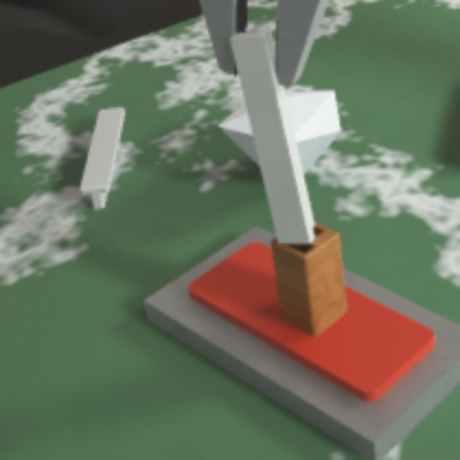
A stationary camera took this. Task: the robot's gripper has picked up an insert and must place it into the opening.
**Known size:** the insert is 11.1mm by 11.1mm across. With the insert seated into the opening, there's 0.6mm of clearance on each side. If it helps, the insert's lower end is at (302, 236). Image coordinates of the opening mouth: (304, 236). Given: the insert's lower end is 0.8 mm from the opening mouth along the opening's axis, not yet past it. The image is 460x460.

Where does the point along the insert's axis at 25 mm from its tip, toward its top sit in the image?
(285, 165)
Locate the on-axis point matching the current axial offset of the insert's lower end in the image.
(304, 234)
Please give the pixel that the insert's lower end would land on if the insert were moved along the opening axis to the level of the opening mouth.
(302, 238)
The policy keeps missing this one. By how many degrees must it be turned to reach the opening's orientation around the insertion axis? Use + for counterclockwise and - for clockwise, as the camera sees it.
-22°
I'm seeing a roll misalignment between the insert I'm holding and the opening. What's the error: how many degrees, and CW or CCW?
22° CCW
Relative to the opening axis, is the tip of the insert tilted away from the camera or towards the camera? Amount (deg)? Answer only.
9° towards
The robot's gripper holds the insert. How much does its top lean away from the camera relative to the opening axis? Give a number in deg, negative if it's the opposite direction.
9
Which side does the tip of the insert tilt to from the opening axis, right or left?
Right
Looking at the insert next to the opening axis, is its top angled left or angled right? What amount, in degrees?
5° left
